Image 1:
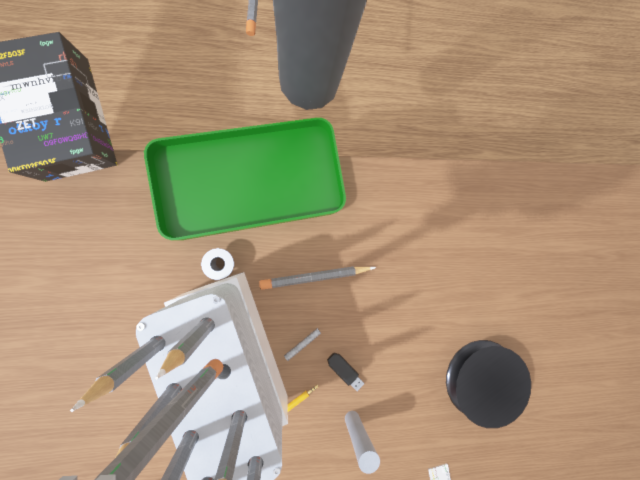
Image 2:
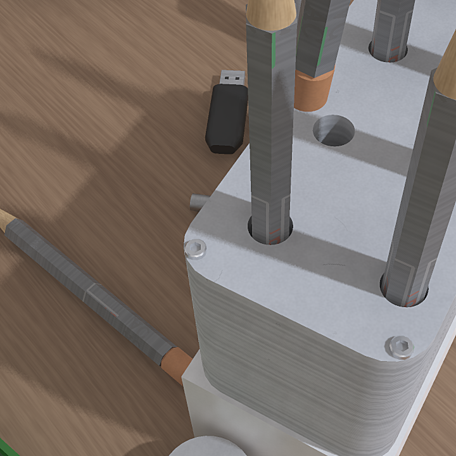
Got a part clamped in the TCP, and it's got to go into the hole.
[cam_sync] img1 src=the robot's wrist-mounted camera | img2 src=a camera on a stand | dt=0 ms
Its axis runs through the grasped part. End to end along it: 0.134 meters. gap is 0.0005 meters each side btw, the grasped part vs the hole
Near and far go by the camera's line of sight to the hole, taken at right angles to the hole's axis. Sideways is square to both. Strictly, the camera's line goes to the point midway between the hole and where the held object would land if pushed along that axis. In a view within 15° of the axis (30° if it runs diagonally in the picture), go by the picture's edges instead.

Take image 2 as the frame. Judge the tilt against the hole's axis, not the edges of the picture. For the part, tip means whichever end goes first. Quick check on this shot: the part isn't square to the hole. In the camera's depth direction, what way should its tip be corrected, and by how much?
Toward the camera, 5°
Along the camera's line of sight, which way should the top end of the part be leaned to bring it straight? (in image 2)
Away from the camera
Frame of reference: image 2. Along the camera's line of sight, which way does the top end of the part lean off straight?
Toward the camera
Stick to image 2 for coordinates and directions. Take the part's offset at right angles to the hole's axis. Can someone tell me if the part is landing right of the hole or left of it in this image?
It's landing left of it.
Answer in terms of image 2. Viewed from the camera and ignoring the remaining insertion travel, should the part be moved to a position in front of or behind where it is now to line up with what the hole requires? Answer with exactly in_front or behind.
behind
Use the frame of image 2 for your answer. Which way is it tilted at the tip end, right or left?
left
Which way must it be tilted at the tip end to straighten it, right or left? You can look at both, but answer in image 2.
right
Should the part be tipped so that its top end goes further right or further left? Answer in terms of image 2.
left
